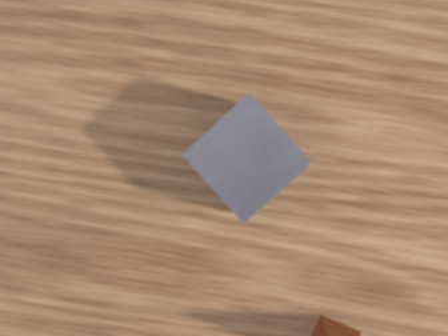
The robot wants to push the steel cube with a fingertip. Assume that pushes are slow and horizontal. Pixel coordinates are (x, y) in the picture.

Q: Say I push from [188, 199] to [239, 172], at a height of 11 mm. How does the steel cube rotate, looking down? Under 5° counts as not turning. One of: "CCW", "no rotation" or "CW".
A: no rotation
